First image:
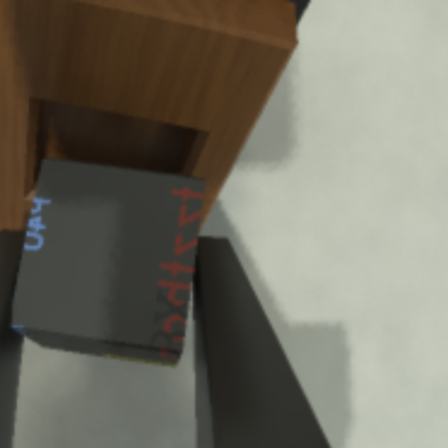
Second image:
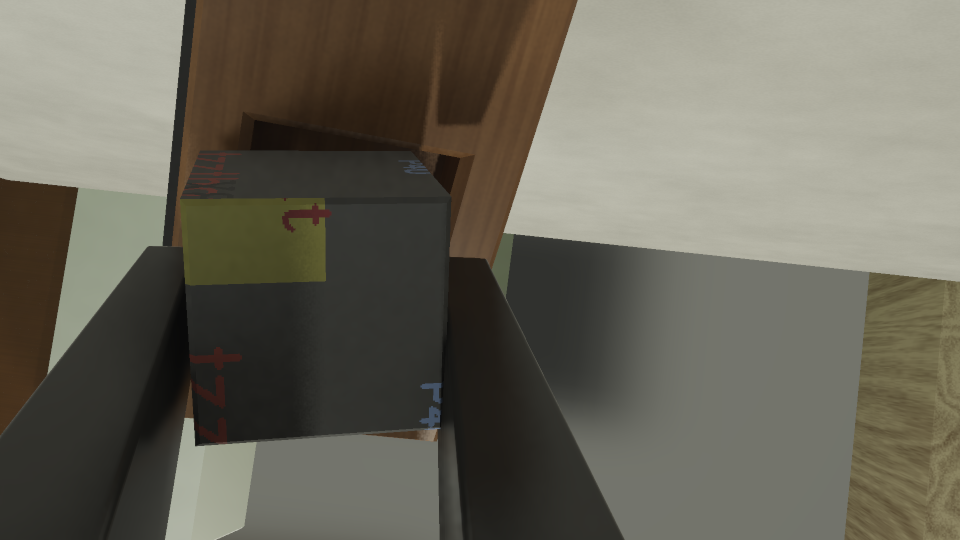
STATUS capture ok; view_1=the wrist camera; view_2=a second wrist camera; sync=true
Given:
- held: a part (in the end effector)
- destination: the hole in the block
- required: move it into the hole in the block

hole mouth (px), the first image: (107, 168)
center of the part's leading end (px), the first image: (127, 194)
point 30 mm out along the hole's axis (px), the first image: (89, 289)
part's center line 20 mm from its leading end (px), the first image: (112, 284)
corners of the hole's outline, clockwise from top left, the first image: (37, 104), (199, 135), (164, 220), (31, 196)
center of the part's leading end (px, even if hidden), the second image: (309, 248)
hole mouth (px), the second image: (341, 233)
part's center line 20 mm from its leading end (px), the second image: (316, 288)
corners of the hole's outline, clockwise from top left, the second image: (253, 124), (461, 162), (416, 325), (228, 300)
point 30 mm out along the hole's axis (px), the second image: (344, 341)
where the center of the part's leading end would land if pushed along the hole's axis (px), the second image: (310, 229)
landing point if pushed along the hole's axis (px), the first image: (130, 172)

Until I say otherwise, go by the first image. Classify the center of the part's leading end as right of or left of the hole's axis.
right

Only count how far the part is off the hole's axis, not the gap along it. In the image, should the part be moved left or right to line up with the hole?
Left

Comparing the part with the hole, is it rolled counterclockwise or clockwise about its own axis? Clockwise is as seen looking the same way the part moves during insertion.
counterclockwise

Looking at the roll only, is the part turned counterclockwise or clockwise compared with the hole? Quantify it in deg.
10° counterclockwise

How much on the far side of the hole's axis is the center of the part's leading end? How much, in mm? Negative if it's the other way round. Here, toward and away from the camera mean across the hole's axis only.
0

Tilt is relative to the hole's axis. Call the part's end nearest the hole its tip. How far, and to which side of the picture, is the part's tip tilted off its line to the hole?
2° to the right

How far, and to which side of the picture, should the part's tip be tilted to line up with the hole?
2° to the left

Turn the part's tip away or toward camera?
away

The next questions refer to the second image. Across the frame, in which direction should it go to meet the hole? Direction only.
right

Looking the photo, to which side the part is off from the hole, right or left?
Left

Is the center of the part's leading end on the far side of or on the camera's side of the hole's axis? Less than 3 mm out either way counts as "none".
none
